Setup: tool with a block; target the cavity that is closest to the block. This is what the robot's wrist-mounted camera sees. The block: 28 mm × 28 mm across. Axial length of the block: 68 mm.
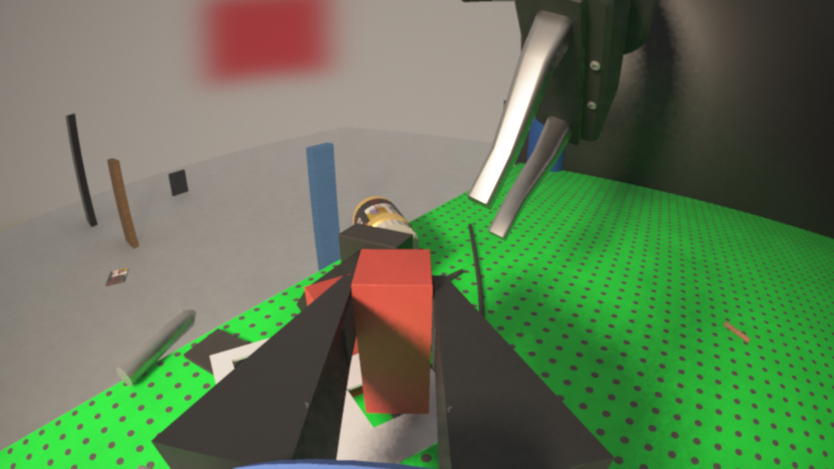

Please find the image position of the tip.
(398, 391)
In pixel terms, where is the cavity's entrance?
(385, 396)
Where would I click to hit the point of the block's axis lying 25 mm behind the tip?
(396, 352)
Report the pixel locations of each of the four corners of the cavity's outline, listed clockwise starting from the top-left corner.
(346, 389), (396, 369), (426, 403), (373, 427)
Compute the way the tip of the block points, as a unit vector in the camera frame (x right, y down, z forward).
[0.00, 0.91, 0.41]
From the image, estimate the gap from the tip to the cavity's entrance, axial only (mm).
7.0
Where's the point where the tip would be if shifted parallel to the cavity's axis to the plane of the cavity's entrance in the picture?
(398, 401)
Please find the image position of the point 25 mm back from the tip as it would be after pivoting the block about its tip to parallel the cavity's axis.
(396, 352)
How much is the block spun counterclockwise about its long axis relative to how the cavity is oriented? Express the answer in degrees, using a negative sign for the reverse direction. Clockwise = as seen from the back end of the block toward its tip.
-32.9
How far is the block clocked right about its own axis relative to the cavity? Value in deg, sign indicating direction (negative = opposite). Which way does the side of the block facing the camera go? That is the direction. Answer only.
-32.9
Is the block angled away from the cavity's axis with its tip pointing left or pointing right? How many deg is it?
0.0°
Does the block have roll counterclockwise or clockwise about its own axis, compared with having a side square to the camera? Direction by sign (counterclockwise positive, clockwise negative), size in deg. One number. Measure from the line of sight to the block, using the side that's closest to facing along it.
-3.9
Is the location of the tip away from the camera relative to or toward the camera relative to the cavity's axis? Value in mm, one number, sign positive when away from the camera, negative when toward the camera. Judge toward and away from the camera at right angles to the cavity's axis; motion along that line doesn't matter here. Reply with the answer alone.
-3.5
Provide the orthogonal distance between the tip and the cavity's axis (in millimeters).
7.2
